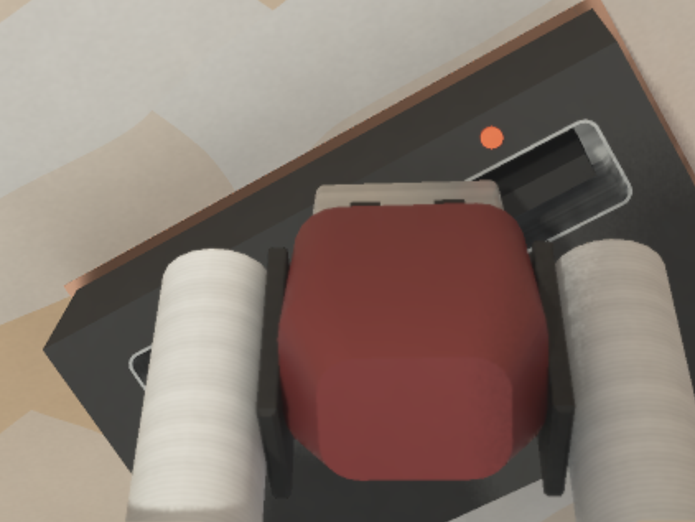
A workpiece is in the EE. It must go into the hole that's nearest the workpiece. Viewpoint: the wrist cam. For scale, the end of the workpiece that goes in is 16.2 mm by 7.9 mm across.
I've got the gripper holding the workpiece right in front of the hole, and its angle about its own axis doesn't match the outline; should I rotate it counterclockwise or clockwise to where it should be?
Rotate it 28° counterclockwise.
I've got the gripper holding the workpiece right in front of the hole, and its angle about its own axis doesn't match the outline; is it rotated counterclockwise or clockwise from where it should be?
It's rotated 28° clockwise from where it should be.
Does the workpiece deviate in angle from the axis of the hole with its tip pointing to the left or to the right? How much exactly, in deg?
0°
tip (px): [407, 223]
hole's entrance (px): [528, 200]
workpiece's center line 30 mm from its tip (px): [413, 395]
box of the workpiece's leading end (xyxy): [315, 179, 499, 265]
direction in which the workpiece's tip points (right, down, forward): [0.07, -0.32, 0.95]
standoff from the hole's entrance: 3.9 mm
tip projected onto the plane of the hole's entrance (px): [407, 207]
